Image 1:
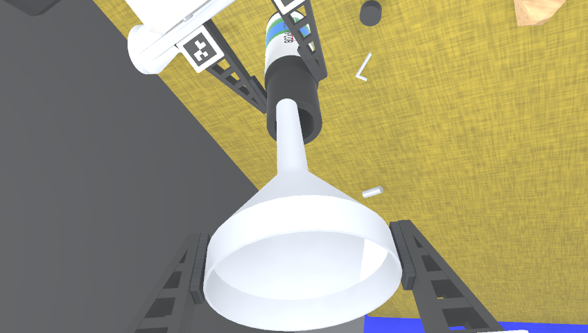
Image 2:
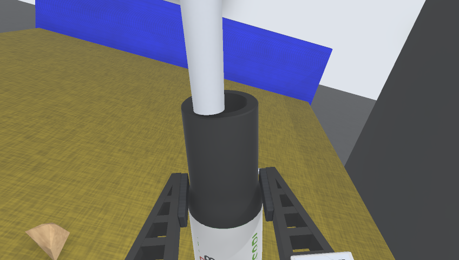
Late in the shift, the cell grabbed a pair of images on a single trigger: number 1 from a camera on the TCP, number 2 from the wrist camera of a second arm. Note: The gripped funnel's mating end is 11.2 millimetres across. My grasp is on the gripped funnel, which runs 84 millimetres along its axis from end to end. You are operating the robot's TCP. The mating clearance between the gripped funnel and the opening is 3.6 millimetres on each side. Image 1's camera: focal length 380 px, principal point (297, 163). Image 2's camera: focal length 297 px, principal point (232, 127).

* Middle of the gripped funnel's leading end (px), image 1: (286, 107)
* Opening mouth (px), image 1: (294, 125)
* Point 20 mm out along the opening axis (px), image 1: (296, 153)
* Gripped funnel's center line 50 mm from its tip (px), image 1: (295, 195)
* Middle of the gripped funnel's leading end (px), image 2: (209, 109)
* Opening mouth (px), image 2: (219, 102)
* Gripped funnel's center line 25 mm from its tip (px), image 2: (202, 17)
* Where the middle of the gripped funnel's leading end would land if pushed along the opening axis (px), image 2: (209, 116)
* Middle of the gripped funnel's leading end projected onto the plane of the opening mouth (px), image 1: (286, 104)
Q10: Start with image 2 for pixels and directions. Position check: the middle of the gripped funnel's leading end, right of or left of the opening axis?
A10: Left
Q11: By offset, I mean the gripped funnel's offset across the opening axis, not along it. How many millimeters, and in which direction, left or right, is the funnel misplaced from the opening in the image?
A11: 3.4 mm, left
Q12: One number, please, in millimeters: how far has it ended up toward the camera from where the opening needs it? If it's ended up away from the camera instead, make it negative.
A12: +10.9 mm
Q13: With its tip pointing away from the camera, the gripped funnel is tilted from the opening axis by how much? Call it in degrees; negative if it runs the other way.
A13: -2.9
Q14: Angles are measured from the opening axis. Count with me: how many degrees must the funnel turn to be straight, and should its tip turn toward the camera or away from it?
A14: 2.9 degrees, away from the camera.
